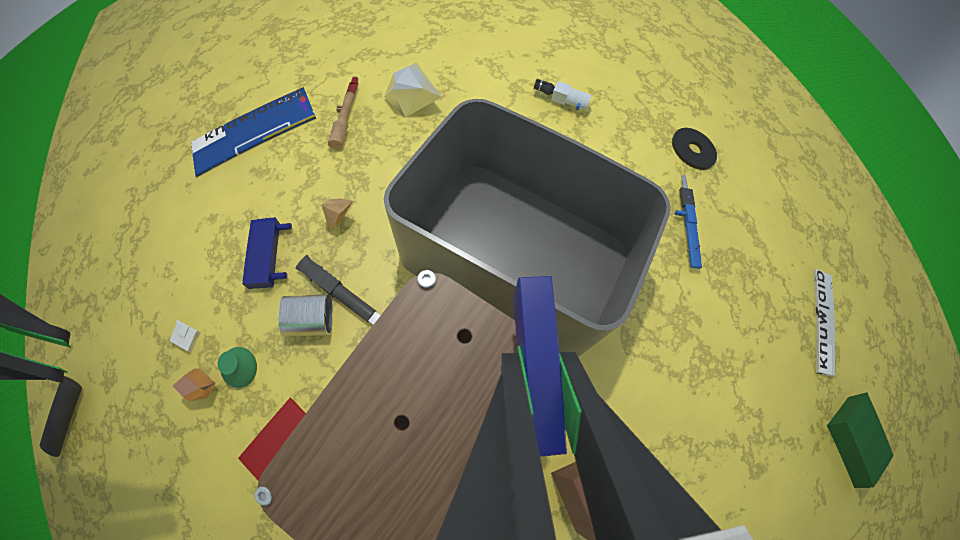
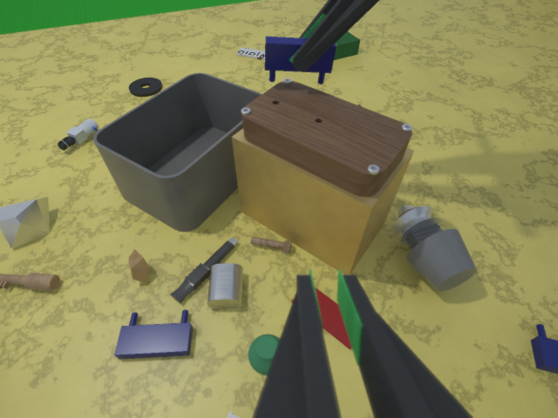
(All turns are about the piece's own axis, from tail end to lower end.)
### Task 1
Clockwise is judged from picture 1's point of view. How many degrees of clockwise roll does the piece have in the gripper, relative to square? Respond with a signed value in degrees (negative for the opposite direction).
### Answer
-3
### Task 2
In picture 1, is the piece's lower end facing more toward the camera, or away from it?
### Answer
Away
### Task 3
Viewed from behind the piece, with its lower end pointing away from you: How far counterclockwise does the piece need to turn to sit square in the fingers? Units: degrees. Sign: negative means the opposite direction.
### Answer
-3
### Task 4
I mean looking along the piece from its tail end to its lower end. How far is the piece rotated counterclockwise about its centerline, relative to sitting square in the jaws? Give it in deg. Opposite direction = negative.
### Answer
3
